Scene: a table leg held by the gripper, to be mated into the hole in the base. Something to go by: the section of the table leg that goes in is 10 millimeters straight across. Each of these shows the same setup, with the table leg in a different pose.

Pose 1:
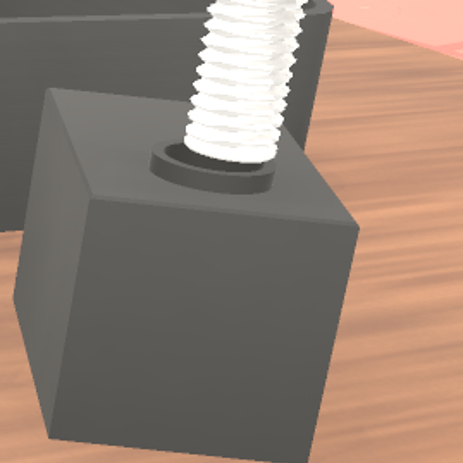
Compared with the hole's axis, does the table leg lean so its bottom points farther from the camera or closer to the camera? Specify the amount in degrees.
0°
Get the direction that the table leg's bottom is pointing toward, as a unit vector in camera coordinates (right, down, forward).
[-0.10, 0.92, 0.39]
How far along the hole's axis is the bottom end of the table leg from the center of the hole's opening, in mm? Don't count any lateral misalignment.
1.3 mm

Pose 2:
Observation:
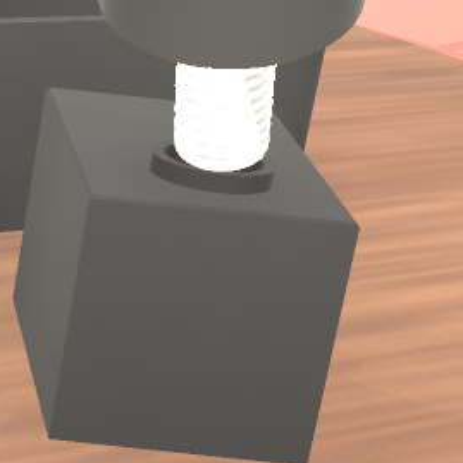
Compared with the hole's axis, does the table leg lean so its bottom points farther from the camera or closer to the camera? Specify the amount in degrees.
24° farther
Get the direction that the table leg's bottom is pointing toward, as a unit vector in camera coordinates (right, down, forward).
[0.11, 0.70, 0.70]
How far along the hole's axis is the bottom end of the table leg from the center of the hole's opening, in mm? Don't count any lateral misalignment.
2.1 mm

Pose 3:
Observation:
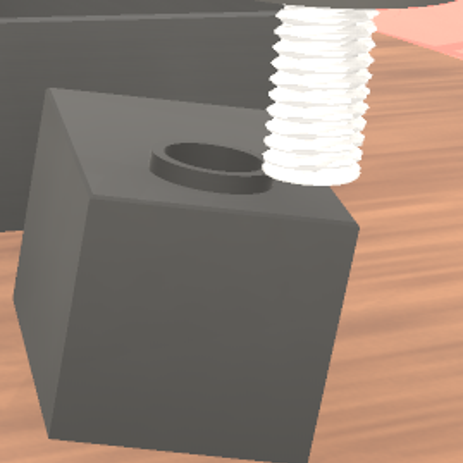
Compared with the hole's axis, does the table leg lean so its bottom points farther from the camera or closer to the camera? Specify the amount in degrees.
0°
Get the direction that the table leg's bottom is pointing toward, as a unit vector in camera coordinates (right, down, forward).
[-0.01, 0.93, 0.36]
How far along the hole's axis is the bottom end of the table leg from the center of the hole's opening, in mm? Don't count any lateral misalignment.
2.0 mm

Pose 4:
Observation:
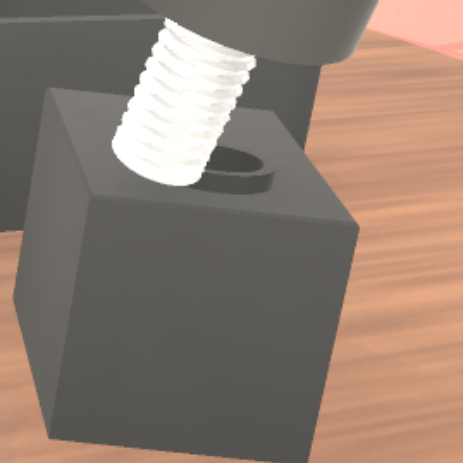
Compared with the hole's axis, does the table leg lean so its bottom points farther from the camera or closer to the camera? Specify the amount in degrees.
11° farther
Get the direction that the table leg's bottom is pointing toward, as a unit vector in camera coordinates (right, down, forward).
[-0.27, 0.77, 0.58]
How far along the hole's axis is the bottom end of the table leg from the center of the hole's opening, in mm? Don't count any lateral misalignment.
1.5 mm

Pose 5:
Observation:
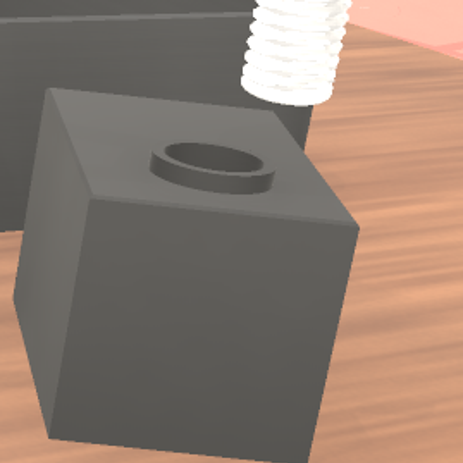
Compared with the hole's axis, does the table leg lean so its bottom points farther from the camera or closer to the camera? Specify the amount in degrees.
7° farther
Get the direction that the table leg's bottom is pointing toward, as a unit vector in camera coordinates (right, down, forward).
[-0.06, 0.87, 0.49]
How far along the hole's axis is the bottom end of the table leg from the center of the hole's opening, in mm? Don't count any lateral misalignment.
6.6 mm
